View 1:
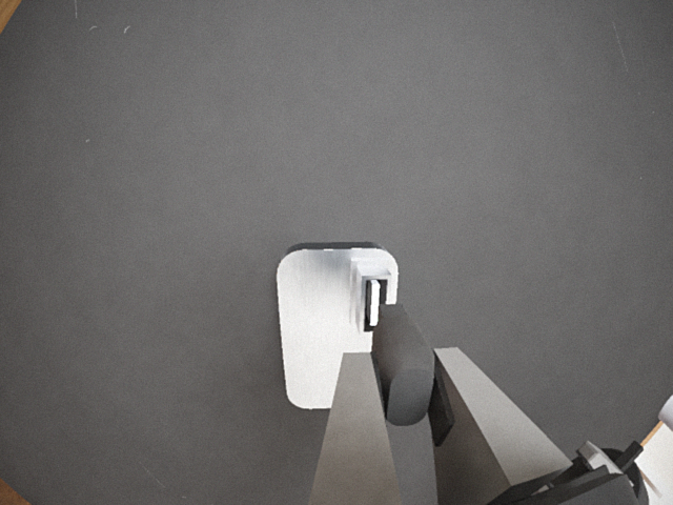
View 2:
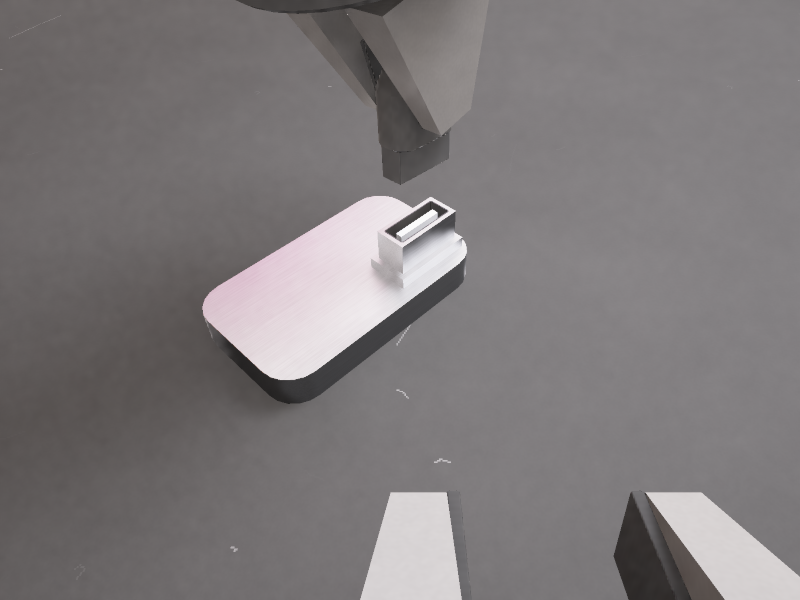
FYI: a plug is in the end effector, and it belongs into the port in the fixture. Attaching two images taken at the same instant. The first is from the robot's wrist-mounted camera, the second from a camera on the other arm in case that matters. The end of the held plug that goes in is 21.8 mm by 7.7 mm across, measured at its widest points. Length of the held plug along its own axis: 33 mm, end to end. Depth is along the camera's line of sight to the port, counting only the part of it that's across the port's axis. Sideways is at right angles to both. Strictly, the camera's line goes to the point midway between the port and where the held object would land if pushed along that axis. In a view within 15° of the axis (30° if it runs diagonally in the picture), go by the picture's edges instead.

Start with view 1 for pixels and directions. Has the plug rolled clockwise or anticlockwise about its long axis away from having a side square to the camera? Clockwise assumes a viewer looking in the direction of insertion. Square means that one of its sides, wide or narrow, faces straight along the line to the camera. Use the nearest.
Clockwise

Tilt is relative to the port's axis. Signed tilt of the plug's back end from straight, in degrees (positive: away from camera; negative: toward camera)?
-5°

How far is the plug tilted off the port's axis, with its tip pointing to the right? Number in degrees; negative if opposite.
3

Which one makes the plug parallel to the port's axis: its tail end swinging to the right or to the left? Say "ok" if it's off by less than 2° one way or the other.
Right
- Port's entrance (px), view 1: (375, 306)
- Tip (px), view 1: (387, 334)
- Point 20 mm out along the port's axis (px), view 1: (387, 332)
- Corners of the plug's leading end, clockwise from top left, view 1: (377, 303), (401, 303), (396, 361), (374, 362)
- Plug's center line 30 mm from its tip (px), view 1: (407, 391)
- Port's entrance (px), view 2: (417, 221)
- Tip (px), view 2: (416, 167)
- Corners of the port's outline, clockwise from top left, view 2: (385, 231), (430, 201), (448, 211), (402, 242)
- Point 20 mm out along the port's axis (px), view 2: (416, 170)
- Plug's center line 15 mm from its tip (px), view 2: (415, 121)
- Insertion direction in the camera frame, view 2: [0.02, 0.69, 0.72]
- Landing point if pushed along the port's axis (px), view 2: (416, 220)
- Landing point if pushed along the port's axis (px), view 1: (375, 306)

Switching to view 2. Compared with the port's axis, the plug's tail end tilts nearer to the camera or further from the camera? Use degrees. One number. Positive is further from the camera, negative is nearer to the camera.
5

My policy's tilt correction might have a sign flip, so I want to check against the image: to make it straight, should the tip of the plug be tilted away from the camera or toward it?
The tip should be tilted away from the camera.
